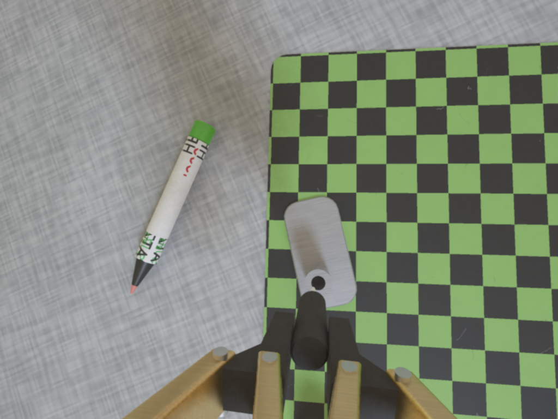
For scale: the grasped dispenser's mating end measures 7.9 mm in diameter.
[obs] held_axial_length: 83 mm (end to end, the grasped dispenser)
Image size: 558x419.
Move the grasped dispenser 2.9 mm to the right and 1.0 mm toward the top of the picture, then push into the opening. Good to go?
Not yet. Tilt the grasped dispenser's tail end 8 deg toward the top of the picture, pivoting on its tip. Then make that move, and slide it straight in.
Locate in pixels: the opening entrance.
(318, 283)
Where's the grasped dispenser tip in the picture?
(313, 288)
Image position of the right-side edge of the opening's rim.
(325, 283)
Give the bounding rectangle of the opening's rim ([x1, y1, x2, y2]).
[311, 275, 325, 290]
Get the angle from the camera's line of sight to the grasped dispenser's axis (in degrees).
15 deg
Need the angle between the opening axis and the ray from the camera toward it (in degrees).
6 deg
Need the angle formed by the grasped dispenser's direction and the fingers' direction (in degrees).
12 deg
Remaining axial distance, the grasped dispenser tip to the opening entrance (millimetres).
Hard to tell from nearly end-on: probably 3 to 26 mm. A side view would settle it.
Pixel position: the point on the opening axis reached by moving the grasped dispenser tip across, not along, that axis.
(318, 286)
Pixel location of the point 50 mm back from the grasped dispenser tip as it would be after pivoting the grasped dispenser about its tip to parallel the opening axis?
(311, 303)
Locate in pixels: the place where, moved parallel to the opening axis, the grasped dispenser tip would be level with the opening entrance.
(313, 284)
